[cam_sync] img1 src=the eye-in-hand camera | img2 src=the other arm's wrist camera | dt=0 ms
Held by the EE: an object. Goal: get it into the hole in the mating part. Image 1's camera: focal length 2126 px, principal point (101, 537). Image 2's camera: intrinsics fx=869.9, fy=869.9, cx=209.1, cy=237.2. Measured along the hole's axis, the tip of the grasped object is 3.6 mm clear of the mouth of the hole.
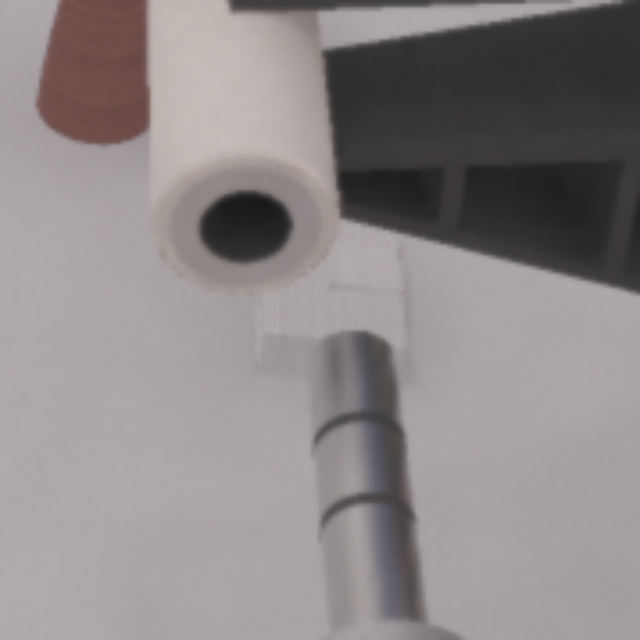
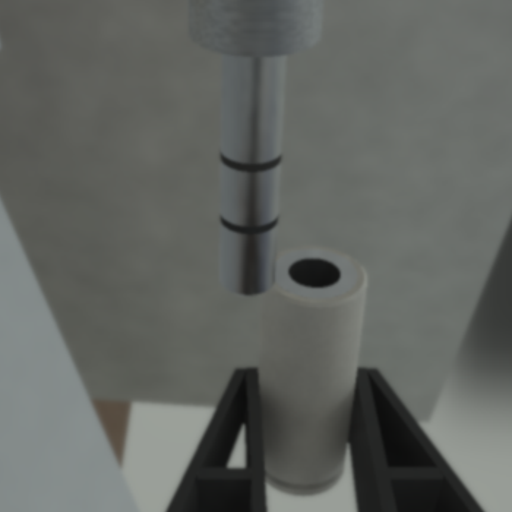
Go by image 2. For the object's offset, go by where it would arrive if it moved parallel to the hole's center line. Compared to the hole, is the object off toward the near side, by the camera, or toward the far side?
Toward the near side, 8.4 mm.

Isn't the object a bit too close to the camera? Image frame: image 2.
Yes

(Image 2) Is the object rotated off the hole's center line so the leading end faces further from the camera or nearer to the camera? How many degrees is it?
0°
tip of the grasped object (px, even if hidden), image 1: (349, 354)
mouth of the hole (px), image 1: (245, 227)
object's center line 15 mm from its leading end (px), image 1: (366, 508)
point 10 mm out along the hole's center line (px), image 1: (251, 324)
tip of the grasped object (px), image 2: (247, 285)
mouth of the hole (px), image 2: (314, 273)
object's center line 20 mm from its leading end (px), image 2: (251, 127)
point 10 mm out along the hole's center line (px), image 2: (320, 203)
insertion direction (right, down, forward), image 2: [0.00, 0.84, 0.54]
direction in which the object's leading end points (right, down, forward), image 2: [0.00, 0.84, 0.54]
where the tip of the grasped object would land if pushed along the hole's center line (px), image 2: (246, 310)
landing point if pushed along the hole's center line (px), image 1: (346, 320)
